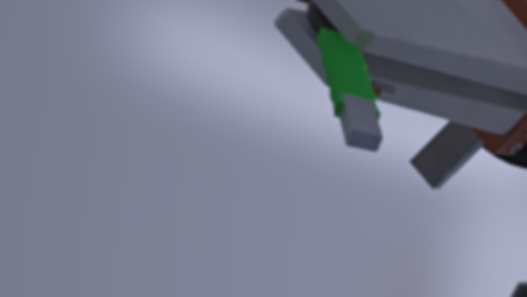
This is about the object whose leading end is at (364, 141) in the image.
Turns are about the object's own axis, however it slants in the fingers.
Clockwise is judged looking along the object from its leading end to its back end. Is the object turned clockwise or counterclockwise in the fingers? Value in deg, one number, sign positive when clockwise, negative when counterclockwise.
-19
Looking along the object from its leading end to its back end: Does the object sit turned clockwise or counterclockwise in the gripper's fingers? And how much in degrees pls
Counterclockwise, 19°
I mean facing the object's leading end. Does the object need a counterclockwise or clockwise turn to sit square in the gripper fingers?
Clockwise
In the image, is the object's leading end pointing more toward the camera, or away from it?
Toward
